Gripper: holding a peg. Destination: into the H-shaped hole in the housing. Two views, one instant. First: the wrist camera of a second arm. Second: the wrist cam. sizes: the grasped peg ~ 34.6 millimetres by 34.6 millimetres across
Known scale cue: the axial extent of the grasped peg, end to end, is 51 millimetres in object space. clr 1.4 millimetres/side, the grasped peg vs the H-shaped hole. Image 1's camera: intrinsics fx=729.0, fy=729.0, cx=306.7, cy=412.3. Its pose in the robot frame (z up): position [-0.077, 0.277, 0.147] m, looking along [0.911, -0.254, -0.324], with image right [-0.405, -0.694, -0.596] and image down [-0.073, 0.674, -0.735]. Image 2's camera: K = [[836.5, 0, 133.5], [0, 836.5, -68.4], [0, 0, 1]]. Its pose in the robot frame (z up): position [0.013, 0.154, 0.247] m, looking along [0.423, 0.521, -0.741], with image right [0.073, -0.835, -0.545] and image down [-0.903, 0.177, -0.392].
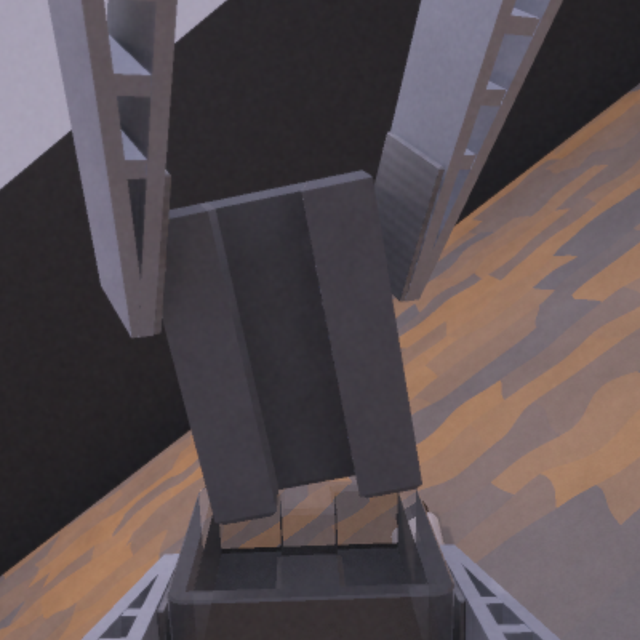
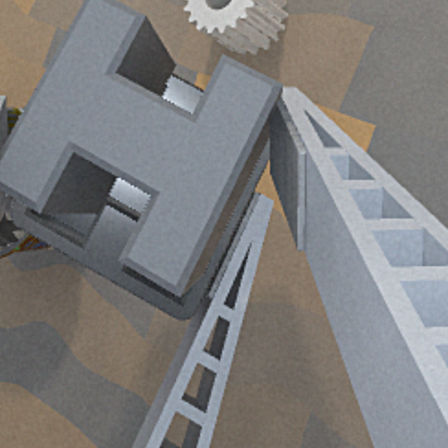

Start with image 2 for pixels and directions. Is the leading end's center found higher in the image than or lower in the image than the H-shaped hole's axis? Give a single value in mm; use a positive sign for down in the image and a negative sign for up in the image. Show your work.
Leading end at (167, 154), H-shaped hole at (145, 176)
Gap along the axis ≈ 8.9 mm
Pushed straight in, it lands at (166, 153)
Its miss has a component of 23.0 px up in the image
Scale that way ≈ 4.7 px/mm
Offset = 23.0 / 4.7 = 4.9 mm
=> -4.9
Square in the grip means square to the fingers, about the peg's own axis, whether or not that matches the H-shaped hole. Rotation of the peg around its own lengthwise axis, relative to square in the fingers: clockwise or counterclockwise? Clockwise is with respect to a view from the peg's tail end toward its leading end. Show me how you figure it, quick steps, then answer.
Across its leading end, its midline runs from (131, 225) to (202, 85)
Square in the fingers, that would run from (170, 235) to (164, 77)
So it's rolled about 30° clockwise
=> Clockwise
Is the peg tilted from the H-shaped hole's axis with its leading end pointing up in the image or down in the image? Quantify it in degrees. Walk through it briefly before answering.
Leading end at (167, 154)
50 mm back along its center line: (132, 132)
If it were straight, that would be at (178, 160)
The difference has a component of 27.5 px up in the image
At about 6.7 px/mm, that's 27.5 / 6.7 = 4.1 mm
Its tail end leans asin(4.1 / 50) = 5° that way, so its leading end points down in the image
=> Down, 5°
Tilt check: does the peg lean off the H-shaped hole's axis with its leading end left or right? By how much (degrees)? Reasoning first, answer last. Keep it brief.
Leading end at (167, 154)
50 mm back along its center line: (132, 132)
If it were straight, that would be at (178, 160)
The difference has a component of 45.9 px left
At about 6.49 px/mm, that's 45.9 / 6.49 = 7.1 mm
Its tail end leans asin(7.1 / 50) = 8° that way, so its leading end points right
=> Right, 8°
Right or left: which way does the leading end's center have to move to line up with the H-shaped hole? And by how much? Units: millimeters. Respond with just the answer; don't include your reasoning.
Left, 4.7 mm
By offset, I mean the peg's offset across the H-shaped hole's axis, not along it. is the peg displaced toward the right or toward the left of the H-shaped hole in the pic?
toward the right
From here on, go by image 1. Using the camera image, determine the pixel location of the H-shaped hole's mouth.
(308, 530)
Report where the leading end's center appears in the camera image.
(316, 470)
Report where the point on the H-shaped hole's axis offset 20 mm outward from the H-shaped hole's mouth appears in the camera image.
(305, 426)
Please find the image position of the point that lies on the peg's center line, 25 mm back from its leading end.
(289, 341)
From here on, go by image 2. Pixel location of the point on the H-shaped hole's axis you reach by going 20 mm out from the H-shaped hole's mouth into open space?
(145, 180)
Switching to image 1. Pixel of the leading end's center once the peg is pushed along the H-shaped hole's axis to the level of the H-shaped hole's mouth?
(318, 514)
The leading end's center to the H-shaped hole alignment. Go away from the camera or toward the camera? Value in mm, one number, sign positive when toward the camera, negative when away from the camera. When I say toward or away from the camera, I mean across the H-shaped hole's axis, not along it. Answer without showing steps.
6.6
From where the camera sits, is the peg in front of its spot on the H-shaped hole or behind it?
behind
